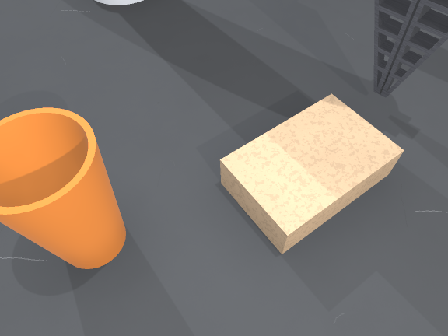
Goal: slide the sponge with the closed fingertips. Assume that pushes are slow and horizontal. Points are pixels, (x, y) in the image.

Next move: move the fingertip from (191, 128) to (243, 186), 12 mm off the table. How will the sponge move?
It slides, and turns counterclockwise by about 20° (seen from above).
